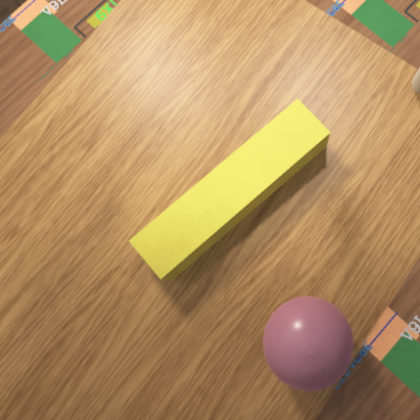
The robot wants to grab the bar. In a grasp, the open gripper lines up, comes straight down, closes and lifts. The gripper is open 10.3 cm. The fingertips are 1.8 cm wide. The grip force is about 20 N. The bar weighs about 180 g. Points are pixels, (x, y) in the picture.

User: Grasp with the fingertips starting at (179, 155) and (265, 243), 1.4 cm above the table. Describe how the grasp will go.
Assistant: It's held firmly, and lifts cleanly.
